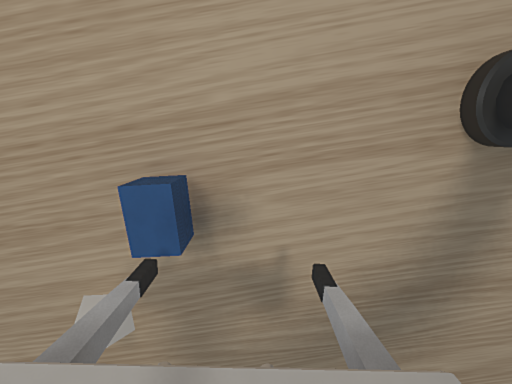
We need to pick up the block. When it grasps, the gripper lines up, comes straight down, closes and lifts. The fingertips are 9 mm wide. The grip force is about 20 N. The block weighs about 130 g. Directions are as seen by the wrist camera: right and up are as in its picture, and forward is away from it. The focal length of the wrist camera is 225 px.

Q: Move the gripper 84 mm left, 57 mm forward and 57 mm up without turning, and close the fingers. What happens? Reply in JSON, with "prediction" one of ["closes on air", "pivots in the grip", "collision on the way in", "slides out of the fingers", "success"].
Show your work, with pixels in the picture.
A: Open fingertips: [95, 186] and [209, 190]
Their height above the table: 26 mm
Way in: clear.
The fingers overlap it by 20 mm from their tips.
Width at the pads: 46 mm
Once gripped, the pads press on it about 5° from head-on.
Weight: about 130 g
Center of mass: [160, 213], 26 mm horizontally from the middle of where it's gripped
The pads can hold that.
Answer: {"prediction": "success"}

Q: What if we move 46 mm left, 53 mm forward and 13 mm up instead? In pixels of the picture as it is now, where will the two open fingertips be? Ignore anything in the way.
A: [133, 233] and [248, 236]

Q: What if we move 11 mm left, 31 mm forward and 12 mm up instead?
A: [160, 240] and [289, 244]

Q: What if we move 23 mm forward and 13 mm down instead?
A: [170, 273] and [304, 277]

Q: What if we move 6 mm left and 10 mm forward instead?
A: [155, 262] and [300, 266]
